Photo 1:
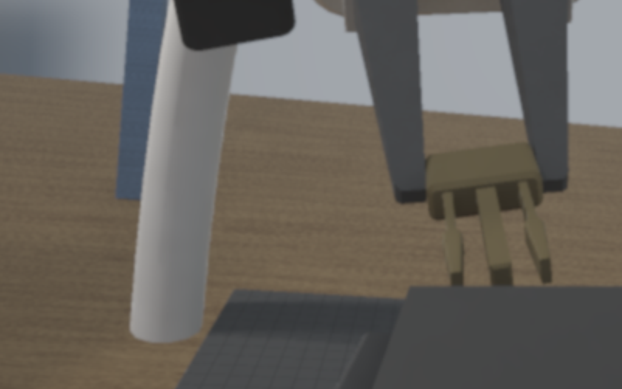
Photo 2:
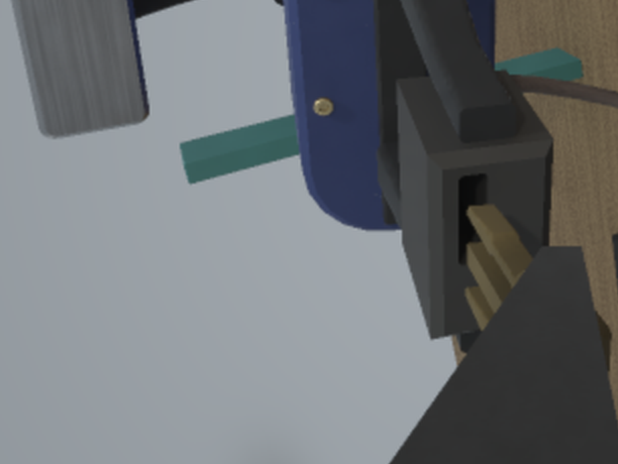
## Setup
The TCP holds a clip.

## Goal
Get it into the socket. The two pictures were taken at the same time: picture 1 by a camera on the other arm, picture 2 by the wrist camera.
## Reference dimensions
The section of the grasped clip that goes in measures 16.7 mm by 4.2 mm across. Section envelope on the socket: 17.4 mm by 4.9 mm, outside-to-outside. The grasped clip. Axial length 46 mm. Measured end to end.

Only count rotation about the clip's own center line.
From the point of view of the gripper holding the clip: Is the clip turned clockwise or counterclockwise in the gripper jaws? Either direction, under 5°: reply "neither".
neither
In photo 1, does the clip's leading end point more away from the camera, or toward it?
toward
